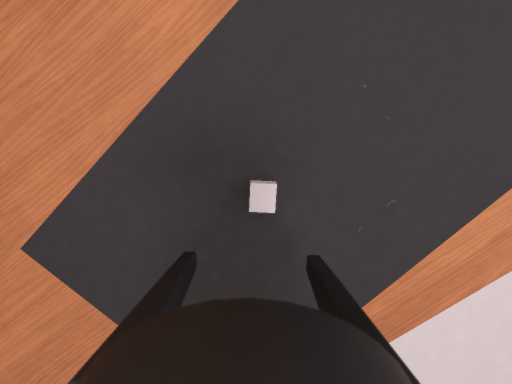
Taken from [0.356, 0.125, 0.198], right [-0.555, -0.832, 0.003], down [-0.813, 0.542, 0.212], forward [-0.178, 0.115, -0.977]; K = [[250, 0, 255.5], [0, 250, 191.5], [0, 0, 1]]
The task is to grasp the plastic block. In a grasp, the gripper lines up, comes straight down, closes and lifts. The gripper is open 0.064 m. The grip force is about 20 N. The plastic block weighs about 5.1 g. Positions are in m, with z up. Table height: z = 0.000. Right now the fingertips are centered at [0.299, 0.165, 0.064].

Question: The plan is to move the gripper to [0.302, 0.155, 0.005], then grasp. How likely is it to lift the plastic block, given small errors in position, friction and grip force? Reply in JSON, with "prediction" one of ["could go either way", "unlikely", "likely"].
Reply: {"prediction": "unlikely"}

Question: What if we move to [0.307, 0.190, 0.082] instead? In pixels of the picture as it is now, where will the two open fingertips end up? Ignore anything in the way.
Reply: [141, 289] and [265, 293]

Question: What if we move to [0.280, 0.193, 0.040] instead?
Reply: [188, 283] and [279, 286]

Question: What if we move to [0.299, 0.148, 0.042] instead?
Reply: [226, 230] and [322, 232]

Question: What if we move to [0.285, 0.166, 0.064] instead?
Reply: [209, 277] and [317, 280]
